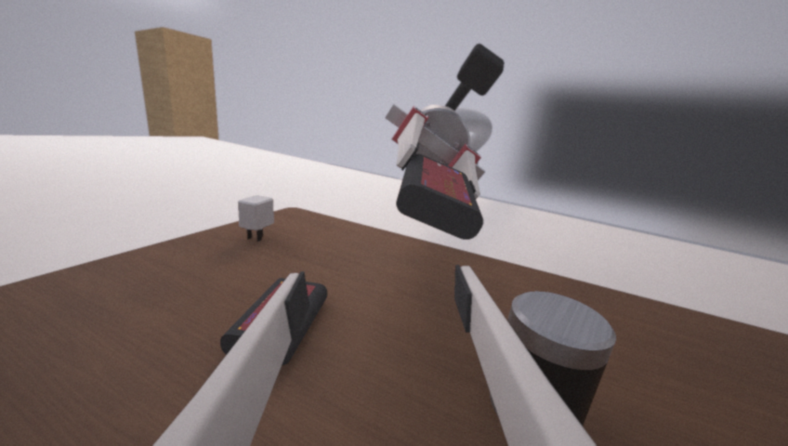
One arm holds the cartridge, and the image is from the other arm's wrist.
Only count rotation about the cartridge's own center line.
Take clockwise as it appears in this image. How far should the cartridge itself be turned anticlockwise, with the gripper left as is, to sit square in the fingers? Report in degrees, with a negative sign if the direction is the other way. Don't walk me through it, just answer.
-12

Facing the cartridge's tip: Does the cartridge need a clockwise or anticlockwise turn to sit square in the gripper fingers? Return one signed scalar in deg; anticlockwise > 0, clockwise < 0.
-12
